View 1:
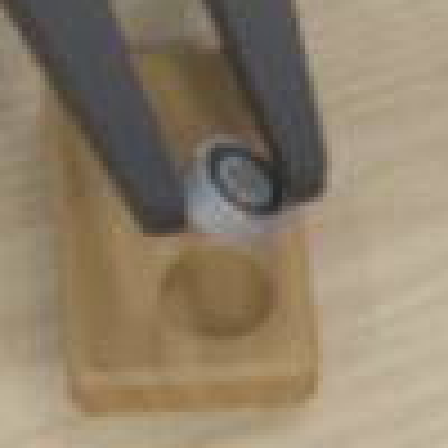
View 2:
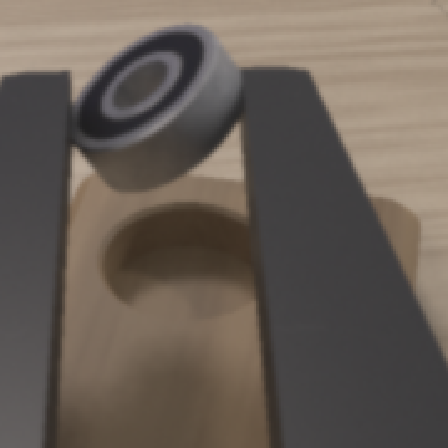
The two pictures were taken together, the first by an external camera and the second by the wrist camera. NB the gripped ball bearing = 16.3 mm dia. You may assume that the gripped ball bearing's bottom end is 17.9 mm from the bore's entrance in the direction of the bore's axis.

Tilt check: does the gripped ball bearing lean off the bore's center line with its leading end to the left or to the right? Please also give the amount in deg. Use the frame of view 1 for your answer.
Left, 30 degrees
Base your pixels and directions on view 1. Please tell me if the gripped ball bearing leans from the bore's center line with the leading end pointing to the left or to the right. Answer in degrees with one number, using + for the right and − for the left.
-30
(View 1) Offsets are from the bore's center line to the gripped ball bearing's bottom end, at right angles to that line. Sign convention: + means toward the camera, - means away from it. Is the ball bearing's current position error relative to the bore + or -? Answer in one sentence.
The error is -.
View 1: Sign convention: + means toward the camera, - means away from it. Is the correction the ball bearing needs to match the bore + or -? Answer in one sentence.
The correction is +.
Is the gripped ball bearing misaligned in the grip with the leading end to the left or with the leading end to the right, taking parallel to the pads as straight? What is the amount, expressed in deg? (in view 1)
Unclear from this view: somewhere between 41 degrees left and 13 degrees left. I'd look again from closer, or from another side.
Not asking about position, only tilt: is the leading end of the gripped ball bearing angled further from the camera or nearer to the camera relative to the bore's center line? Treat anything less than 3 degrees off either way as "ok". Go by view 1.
Nearer
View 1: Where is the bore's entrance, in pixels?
[217, 290]
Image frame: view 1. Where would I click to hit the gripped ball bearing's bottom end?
[224, 204]
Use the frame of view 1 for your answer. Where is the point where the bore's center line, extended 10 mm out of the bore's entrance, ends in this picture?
[219, 250]
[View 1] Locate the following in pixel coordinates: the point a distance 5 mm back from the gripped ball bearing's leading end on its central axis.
[243, 182]
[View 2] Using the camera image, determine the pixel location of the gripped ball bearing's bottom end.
[173, 127]
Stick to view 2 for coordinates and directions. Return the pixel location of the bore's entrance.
[186, 258]
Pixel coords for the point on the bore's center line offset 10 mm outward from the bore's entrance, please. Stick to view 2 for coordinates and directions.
[185, 178]
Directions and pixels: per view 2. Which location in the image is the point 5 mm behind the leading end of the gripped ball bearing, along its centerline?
[143, 89]
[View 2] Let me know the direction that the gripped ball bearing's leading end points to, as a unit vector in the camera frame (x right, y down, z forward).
[0.53, 0.72, 0.45]
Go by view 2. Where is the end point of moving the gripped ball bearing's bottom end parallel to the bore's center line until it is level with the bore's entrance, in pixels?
[174, 273]
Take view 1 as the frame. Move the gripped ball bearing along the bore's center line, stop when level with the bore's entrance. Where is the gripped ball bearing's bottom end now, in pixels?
[220, 276]
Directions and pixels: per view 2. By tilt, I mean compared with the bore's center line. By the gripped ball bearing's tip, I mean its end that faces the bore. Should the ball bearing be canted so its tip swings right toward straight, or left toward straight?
Left
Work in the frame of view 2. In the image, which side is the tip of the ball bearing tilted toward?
Right
